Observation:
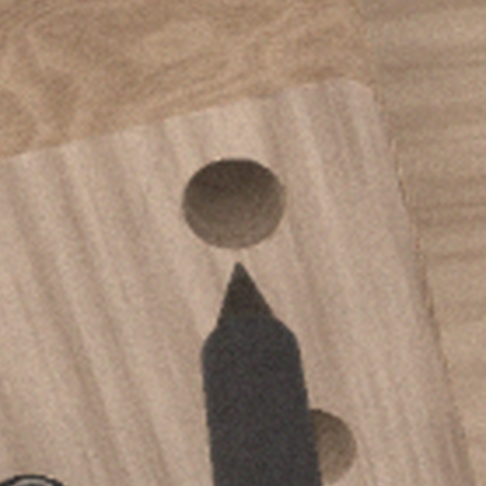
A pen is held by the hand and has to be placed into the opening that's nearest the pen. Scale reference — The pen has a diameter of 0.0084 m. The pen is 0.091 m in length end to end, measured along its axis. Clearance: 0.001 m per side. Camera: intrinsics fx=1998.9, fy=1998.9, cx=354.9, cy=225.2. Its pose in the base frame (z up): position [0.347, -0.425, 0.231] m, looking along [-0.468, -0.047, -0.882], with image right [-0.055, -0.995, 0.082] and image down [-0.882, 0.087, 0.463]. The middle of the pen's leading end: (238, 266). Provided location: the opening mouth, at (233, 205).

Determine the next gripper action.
Tilt the pen's rear end 2.2 degrees left and 4.8 degrees toward the camera, pivoting on its leading end. Move the pen 5.2 mm away from the camera. Then push it straight in.

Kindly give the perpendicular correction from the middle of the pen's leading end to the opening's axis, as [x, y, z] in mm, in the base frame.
[-5.2, 0.2, 0.0]

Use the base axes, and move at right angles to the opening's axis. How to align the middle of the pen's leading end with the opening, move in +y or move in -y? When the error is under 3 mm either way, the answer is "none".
none

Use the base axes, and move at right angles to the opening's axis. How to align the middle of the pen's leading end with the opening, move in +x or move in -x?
-x

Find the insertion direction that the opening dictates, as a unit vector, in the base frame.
[0.00, 0.00, -1.00]
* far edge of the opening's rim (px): (236, 251)
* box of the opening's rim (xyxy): [182, 159, 284, 250]
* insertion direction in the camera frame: [-0.08, -0.46, 0.88]
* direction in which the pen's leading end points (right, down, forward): [-0.12, -0.53, 0.84]
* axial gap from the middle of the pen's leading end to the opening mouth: 22.1 mm
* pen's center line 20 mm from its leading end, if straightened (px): (246, 385)
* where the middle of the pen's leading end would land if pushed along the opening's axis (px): (231, 159)
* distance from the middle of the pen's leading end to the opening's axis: 5.2 mm
